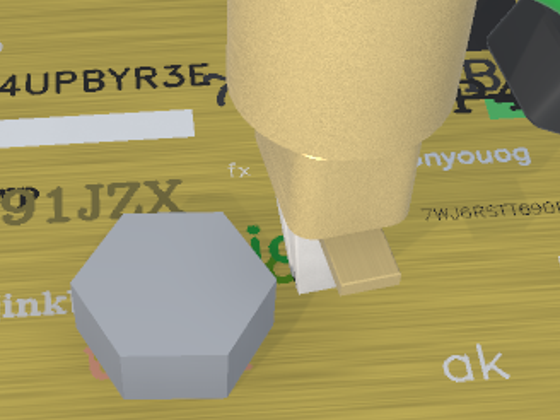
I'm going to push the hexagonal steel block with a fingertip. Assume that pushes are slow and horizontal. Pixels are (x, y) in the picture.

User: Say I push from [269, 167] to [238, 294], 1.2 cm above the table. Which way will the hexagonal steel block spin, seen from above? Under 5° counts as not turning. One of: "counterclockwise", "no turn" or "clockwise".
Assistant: clockwise
